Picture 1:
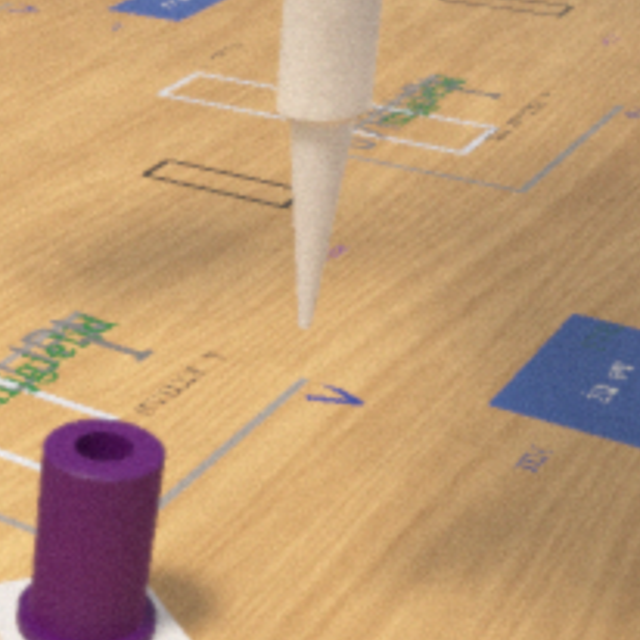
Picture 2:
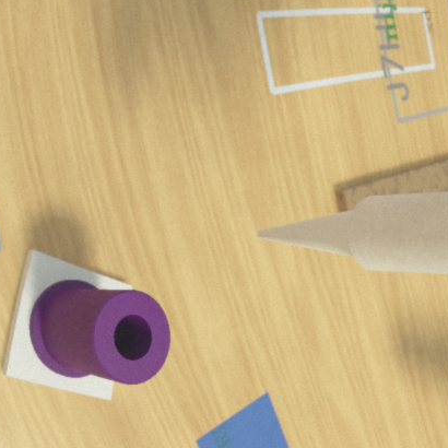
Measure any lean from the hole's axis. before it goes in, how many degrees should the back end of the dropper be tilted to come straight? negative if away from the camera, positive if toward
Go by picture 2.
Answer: -4°

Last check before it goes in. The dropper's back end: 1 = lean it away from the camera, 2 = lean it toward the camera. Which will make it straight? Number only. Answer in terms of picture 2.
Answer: 1

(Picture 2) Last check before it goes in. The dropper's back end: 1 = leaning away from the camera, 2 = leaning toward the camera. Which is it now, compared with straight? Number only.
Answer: 2

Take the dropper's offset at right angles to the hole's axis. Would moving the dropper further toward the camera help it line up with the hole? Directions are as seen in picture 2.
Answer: Yes

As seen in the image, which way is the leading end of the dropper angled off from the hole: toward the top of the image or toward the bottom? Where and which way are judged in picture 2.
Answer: top

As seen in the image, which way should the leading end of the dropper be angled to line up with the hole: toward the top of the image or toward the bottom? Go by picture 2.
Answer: bottom

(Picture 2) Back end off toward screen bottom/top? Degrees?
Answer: Toward screen bottom, 3°

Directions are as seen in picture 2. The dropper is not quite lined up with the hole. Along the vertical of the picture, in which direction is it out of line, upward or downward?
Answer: Upward

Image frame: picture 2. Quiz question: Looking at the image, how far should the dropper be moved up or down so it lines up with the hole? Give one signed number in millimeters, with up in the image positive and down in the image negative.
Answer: -19 mm

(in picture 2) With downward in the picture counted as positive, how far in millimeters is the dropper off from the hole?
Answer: -19 mm
